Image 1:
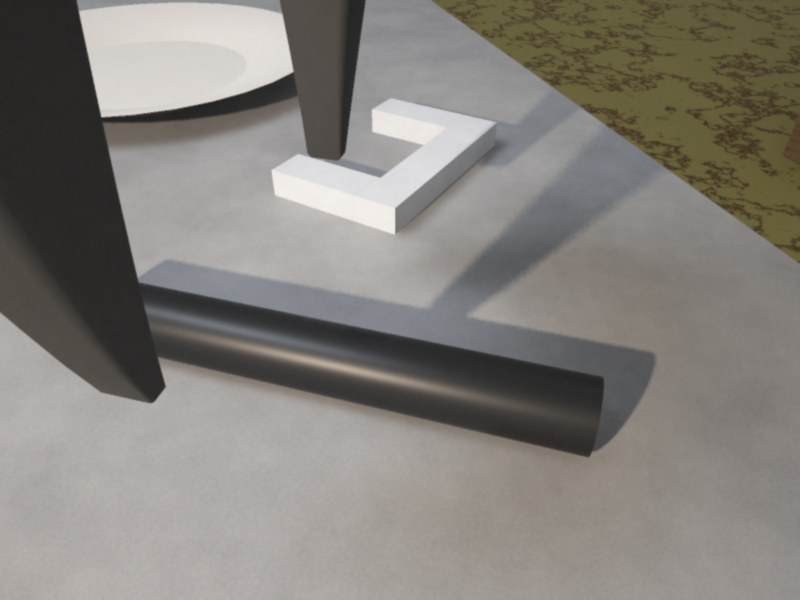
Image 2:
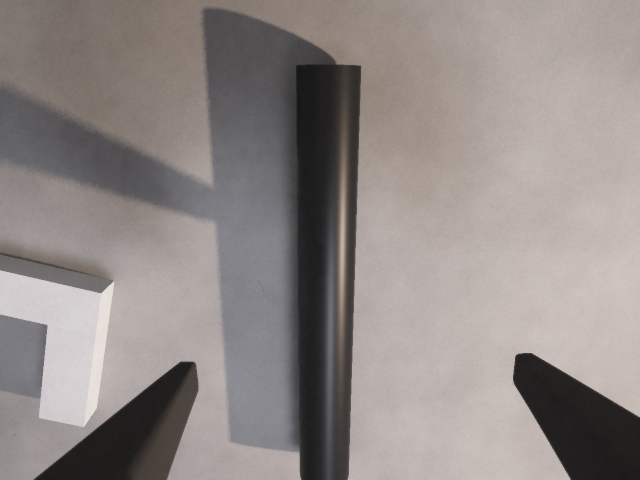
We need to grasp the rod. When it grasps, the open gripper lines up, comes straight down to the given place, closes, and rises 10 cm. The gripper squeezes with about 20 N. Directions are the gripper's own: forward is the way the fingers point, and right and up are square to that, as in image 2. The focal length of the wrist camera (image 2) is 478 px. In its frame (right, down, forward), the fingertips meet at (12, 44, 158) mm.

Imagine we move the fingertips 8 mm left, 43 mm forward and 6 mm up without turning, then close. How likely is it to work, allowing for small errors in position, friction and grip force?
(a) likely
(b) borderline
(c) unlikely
b
